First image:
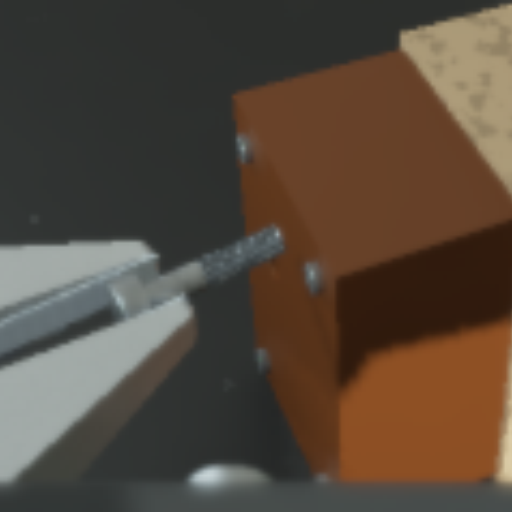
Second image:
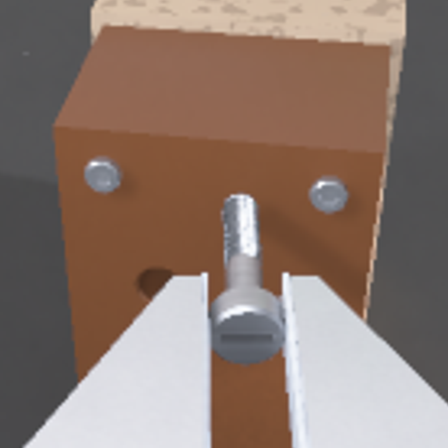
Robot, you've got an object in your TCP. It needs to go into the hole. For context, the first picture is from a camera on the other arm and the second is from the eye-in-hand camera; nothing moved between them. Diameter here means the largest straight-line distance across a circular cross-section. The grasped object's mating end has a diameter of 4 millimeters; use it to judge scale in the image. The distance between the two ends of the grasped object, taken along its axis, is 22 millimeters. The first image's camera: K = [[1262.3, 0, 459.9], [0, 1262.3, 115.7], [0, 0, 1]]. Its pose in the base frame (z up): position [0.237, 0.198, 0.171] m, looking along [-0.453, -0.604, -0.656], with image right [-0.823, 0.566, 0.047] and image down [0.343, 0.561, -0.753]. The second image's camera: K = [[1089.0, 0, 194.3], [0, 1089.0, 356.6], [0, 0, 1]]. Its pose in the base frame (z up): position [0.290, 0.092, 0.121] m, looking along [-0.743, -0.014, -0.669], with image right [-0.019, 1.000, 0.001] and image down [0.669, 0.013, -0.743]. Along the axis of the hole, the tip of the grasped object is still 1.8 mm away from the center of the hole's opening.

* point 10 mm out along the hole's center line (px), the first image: (202, 279)
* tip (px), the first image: (278, 239)
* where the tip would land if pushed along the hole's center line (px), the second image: (242, 198)

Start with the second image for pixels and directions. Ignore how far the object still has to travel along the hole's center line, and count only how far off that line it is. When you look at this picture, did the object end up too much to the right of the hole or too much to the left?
right

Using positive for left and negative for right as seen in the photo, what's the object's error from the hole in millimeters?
-6.7 mm

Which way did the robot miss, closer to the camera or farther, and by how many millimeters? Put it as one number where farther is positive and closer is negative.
-15.7 mm

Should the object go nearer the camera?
No
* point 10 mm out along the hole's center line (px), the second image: (144, 340)
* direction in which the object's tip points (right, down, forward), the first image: [0.81, -0.36, 0.46]
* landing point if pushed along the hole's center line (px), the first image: (291, 235)
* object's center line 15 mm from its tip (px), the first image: (171, 288)
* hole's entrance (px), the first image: (270, 257)

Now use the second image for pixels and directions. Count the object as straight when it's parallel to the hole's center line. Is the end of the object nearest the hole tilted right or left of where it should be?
left
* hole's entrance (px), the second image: (160, 287)
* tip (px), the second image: (240, 207)
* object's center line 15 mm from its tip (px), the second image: (244, 292)
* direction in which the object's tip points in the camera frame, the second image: [0.00, -0.68, 0.74]
